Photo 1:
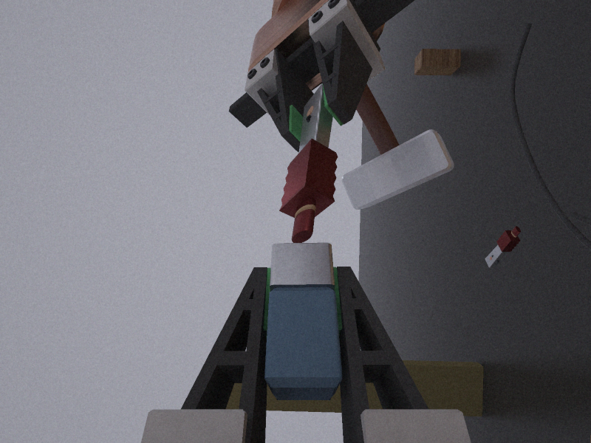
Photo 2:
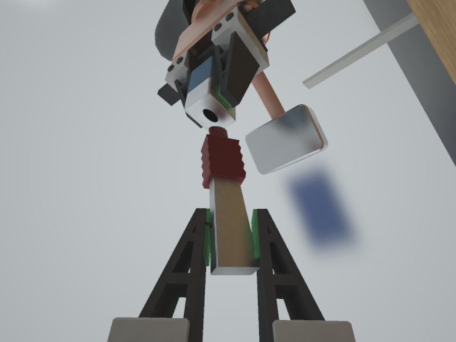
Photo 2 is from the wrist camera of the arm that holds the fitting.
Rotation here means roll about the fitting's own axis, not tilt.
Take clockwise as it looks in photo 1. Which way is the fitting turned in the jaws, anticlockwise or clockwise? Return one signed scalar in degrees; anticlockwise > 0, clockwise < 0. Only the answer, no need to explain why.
+19
